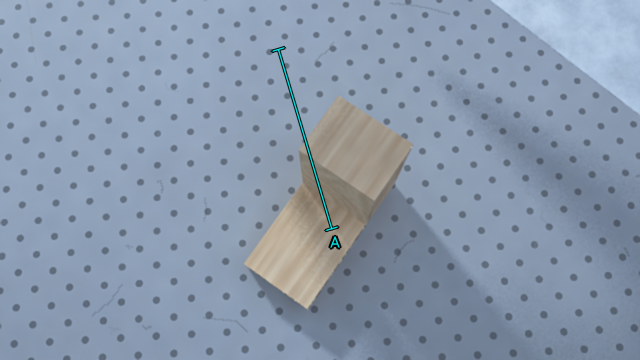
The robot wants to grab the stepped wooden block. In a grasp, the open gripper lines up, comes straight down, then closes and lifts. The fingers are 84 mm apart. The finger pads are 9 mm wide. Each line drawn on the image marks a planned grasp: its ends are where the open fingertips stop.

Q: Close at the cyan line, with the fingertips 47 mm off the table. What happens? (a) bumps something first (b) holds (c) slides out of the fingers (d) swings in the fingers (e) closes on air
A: c
